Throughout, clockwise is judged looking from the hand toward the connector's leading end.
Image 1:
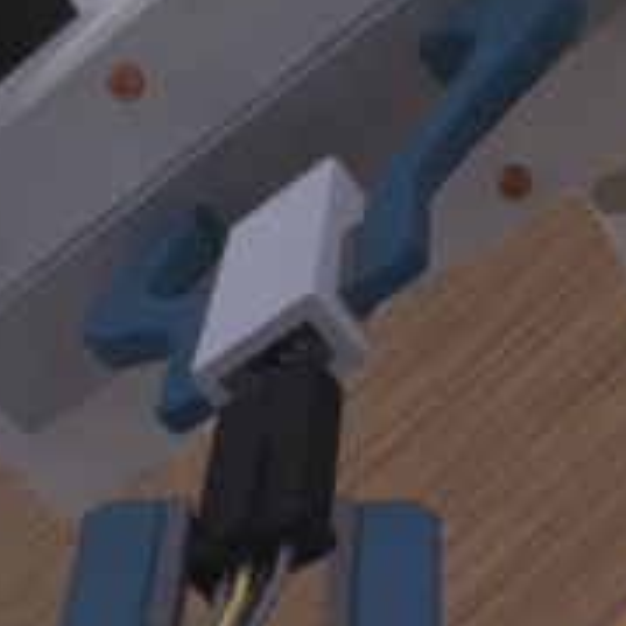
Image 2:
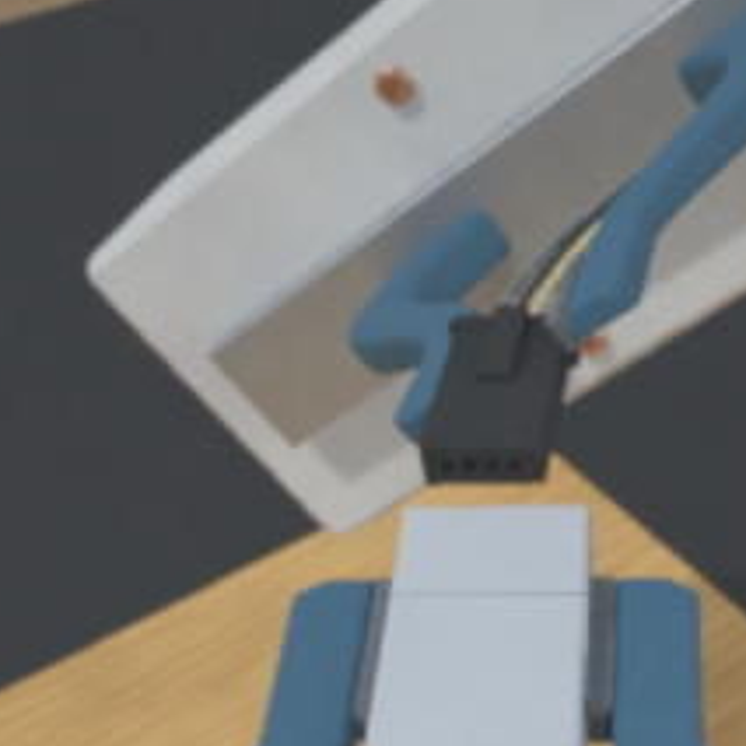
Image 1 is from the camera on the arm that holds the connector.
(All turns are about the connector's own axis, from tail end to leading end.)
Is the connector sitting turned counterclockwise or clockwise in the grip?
counterclockwise
